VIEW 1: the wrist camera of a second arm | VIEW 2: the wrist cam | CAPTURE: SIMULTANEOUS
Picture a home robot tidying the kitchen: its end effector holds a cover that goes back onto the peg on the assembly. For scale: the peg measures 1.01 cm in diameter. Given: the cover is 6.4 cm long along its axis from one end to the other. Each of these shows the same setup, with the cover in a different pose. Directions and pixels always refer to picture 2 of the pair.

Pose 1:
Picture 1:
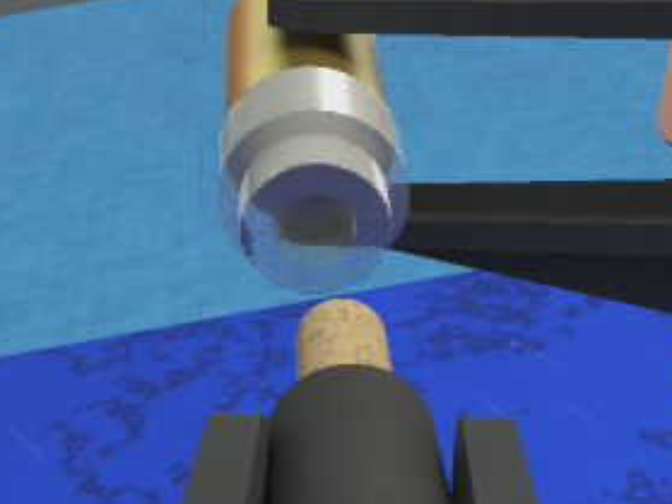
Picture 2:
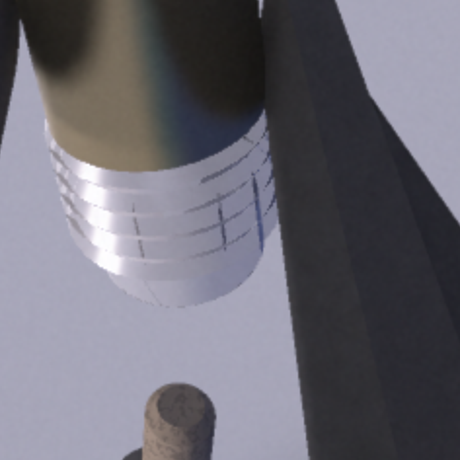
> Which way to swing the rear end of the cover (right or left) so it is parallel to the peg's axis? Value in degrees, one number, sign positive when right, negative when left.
11

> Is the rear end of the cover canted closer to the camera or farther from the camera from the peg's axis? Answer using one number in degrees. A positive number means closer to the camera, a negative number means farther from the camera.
0

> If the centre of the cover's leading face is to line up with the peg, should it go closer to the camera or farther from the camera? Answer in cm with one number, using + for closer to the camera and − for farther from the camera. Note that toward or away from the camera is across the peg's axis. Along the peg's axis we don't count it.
0.18

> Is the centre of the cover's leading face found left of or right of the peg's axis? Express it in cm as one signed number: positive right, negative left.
-0.14

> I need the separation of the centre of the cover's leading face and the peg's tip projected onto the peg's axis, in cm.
2.97 cm

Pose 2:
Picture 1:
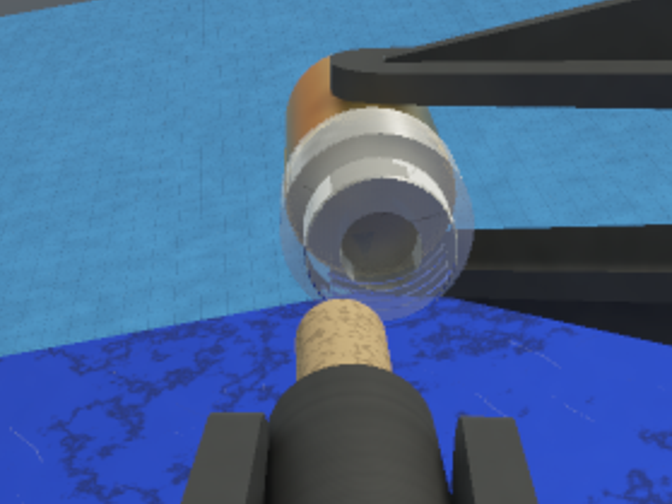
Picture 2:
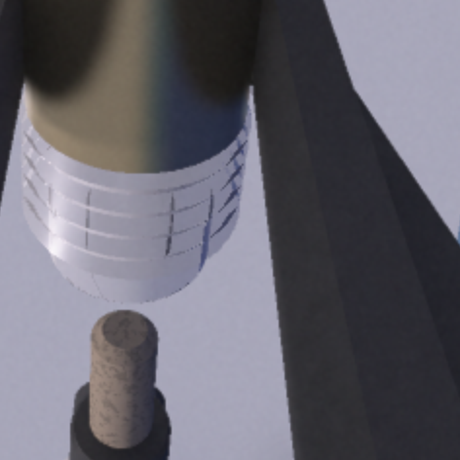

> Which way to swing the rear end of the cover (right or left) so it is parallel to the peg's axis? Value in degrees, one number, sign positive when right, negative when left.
-1

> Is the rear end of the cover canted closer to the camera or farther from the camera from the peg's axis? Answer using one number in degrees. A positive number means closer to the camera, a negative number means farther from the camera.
0

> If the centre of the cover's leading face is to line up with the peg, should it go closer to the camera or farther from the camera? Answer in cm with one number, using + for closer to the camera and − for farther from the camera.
-0.65

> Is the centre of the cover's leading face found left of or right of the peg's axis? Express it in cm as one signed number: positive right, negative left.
0.00

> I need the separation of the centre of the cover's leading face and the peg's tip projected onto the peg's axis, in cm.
2.54 cm

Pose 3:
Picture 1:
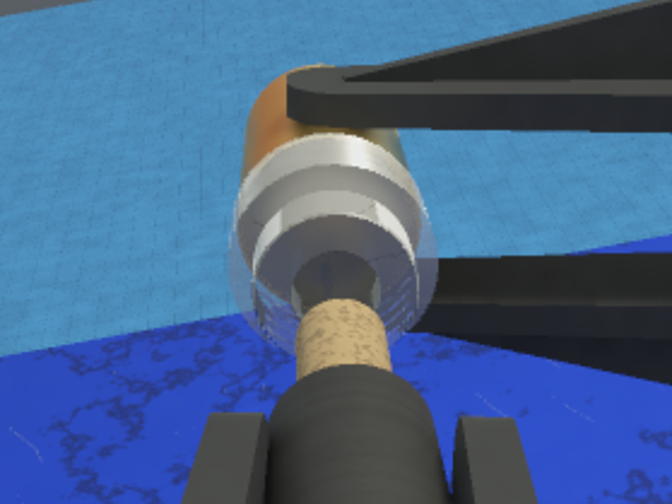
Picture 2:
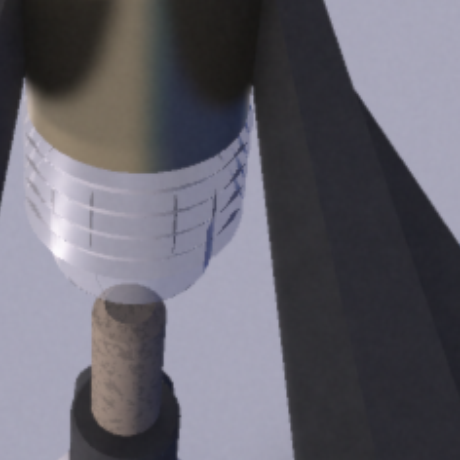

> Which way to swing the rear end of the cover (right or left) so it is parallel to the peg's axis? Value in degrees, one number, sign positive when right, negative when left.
0

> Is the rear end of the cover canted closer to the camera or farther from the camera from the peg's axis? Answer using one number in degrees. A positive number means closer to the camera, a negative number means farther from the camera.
0

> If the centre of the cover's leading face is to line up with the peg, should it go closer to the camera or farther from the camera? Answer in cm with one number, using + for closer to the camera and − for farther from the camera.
0.00

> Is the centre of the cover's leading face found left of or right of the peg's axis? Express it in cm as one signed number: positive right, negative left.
0.00

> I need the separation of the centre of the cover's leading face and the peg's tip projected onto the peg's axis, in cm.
1.17 cm

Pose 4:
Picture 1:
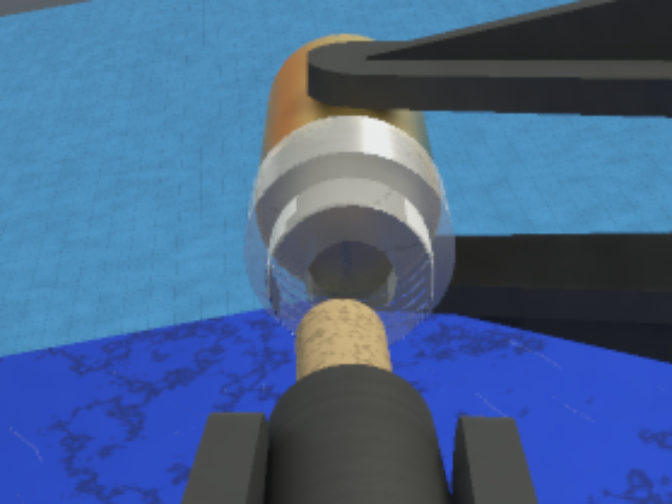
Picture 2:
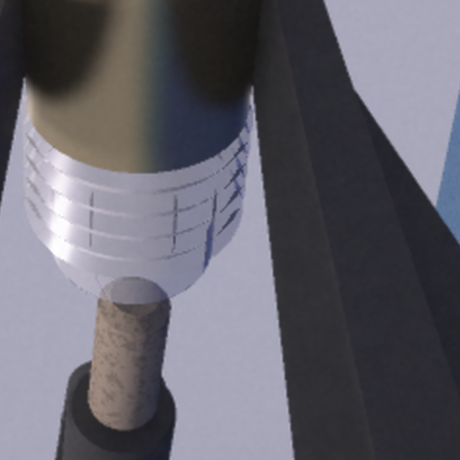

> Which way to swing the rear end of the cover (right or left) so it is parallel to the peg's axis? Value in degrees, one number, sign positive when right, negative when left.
3

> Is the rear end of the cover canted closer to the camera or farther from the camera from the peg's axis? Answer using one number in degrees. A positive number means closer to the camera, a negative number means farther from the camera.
2

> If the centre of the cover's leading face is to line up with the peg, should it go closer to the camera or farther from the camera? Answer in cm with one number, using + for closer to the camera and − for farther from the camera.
-0.19

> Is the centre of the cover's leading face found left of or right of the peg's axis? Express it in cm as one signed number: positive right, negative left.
-0.13

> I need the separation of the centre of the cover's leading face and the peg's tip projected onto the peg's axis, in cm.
1.16 cm
